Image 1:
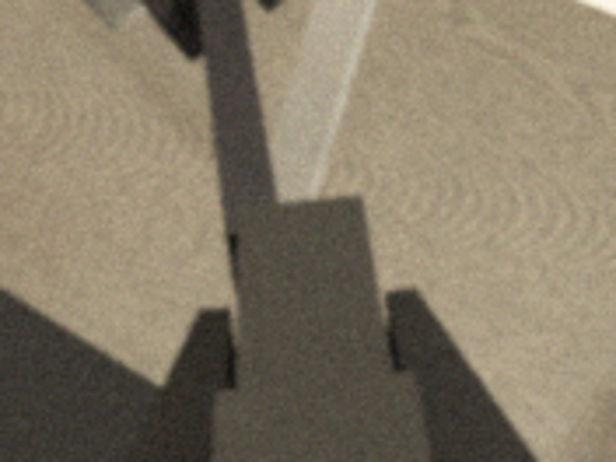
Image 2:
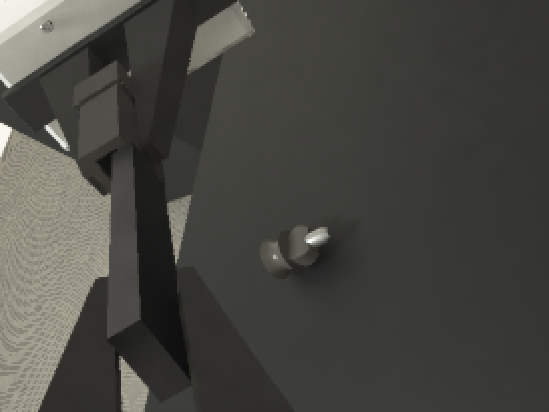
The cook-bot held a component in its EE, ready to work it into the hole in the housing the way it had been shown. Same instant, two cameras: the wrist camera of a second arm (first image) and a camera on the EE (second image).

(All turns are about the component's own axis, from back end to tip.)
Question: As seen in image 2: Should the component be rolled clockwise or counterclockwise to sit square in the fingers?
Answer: clockwise
